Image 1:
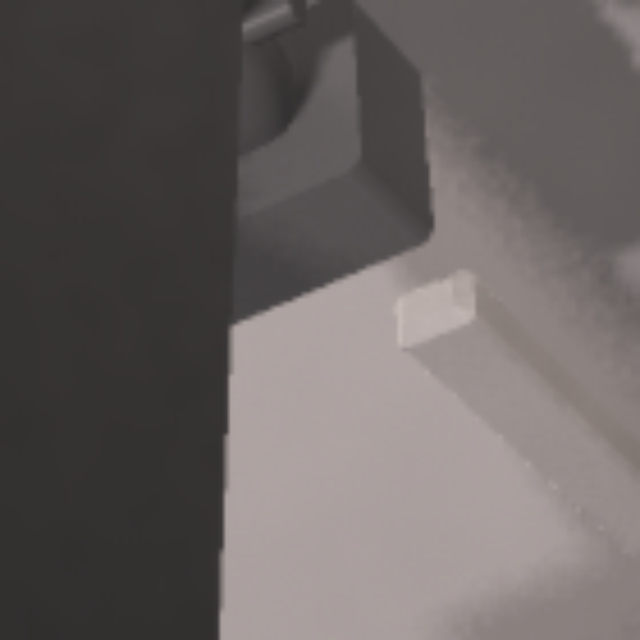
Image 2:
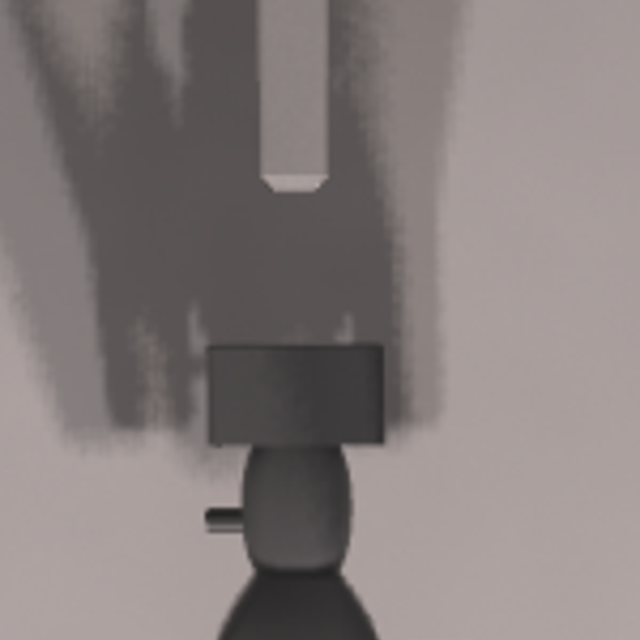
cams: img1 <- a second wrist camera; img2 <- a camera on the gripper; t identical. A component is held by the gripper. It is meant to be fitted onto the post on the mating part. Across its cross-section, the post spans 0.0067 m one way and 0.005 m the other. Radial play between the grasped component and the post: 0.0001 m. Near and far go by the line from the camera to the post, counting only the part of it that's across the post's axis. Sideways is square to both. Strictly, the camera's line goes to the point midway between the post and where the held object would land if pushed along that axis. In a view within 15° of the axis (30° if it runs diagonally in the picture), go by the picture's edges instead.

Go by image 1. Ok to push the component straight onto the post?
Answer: Yes. It's lined up and straight, so guide it straight on.
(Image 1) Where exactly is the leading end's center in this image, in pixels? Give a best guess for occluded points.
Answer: [319, 197]
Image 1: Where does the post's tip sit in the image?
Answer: [427, 300]
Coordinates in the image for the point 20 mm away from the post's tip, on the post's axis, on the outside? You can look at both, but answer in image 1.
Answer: [284, 164]
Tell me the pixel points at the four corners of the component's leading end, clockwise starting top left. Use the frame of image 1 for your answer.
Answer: [212, 157], [421, 65], [437, 241], [210, 337]
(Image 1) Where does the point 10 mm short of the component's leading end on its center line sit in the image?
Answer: [240, 122]
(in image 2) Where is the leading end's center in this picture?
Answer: [295, 343]
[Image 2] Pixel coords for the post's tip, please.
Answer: [293, 188]
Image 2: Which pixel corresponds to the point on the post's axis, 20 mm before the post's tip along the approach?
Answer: [295, 388]
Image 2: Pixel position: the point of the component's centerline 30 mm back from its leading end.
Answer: [297, 634]
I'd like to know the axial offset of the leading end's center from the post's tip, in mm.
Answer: 15 mm
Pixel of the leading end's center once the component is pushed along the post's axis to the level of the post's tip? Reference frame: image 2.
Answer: [293, 188]
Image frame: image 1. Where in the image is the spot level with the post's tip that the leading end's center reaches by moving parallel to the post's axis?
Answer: [427, 300]
